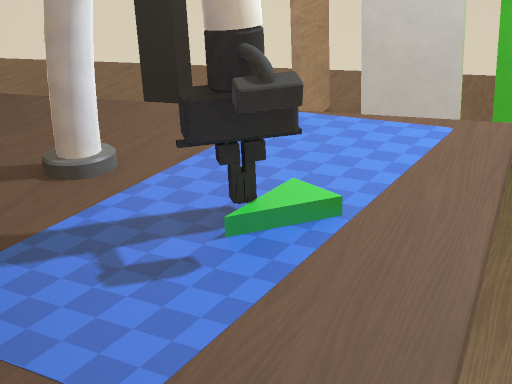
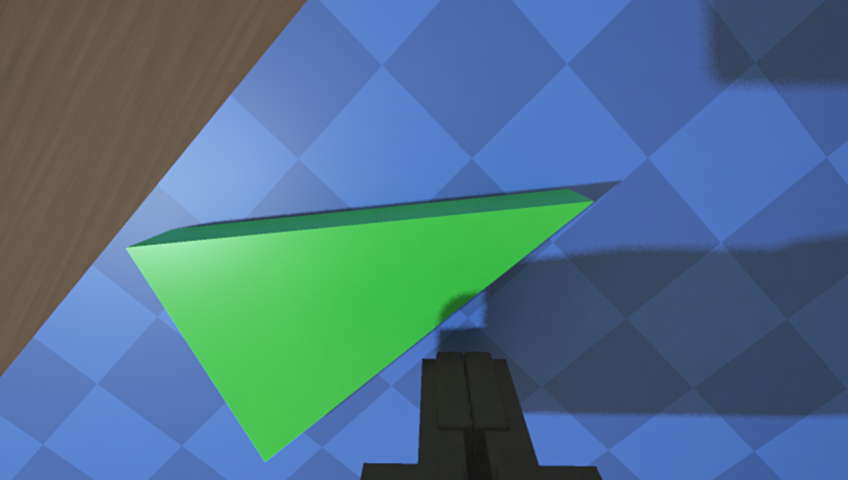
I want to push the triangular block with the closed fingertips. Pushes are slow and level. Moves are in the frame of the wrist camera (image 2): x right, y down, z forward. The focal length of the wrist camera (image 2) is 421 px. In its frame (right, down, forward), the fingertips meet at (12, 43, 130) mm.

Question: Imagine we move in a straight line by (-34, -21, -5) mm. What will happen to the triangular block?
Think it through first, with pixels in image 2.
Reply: The push goes from (462, 380) to (350, 315).
In image 2, it goes mostly left.
The center of mass is at (329, 298).
The push's line passes through the center of mass.
Pushing left, through the center of mass, slides it with almost no turn.
Answer: It slides along with almost no turn.
